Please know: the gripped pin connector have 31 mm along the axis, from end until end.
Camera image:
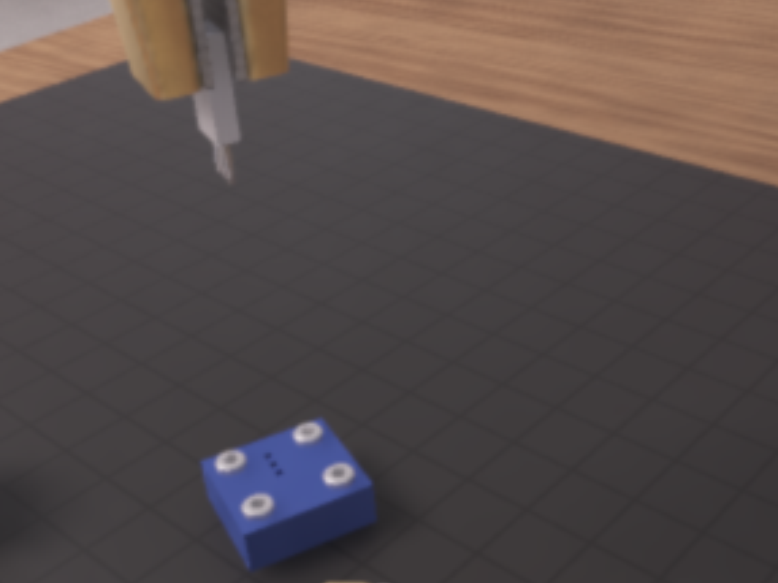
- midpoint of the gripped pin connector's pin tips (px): (226, 177)
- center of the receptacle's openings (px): (273, 464)
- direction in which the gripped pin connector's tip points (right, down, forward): [0.05, 0.87, 0.48]
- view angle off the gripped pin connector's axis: 67 degrees
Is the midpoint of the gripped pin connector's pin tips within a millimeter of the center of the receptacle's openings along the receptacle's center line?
no
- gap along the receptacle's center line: 7.22 cm
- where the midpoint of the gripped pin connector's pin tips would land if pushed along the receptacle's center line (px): (274, 464)
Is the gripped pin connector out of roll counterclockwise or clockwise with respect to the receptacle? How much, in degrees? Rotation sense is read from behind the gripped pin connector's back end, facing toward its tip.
Can't tell exactly from this view: somewhere between 25 degrees clockwise and 5 degrees counterclockwise. A closer look or another angle would help.
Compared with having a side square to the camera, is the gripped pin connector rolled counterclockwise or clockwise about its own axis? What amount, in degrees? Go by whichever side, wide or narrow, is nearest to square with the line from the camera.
Can't tell exactly from this view: somewhere between 1 degree counterclockwise and 31 degrees counterclockwise. A closer look or another angle would help.
